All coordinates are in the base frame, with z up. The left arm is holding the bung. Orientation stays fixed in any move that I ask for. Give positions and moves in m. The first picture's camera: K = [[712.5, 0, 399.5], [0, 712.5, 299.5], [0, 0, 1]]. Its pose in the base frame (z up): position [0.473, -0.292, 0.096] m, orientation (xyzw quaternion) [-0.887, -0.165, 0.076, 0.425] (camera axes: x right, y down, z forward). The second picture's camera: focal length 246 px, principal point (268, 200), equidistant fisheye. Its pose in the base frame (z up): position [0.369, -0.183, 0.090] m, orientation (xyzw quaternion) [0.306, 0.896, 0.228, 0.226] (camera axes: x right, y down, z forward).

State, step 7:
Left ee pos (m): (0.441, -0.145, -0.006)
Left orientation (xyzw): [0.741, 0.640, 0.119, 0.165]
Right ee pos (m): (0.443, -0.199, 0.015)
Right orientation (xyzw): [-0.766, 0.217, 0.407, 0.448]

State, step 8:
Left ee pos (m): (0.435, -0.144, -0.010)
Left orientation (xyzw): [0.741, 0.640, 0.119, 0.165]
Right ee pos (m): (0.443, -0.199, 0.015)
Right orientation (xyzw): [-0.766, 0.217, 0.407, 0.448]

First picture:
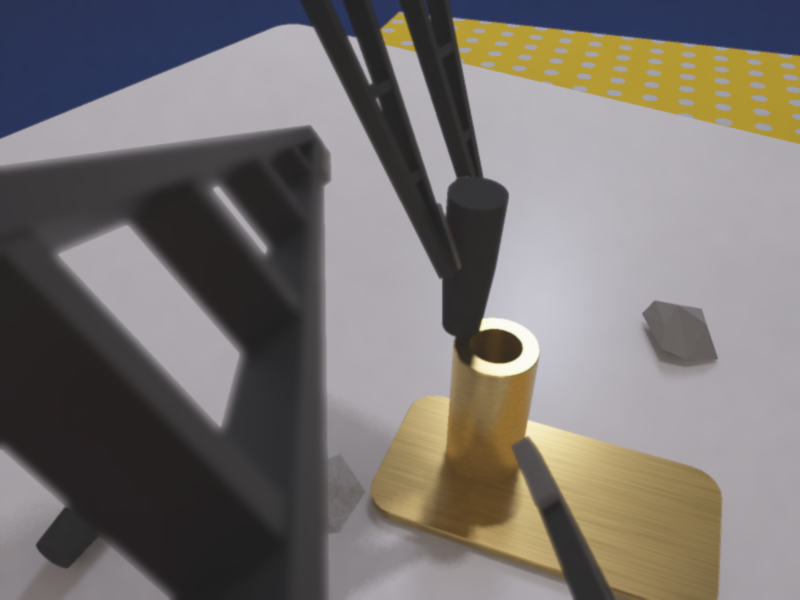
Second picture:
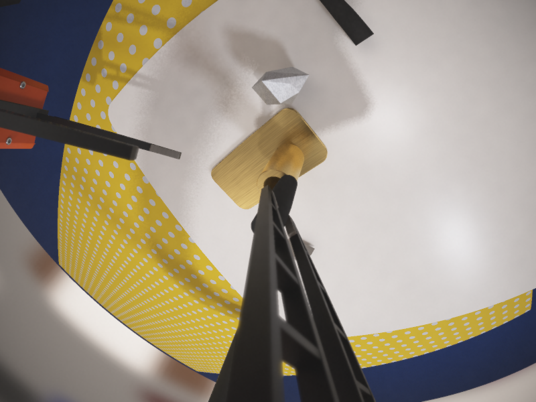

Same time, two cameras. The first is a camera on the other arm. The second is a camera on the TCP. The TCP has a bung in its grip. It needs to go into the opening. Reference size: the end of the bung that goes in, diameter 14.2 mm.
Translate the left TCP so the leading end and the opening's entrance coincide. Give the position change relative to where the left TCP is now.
(0.011, -0.002, -0.003)
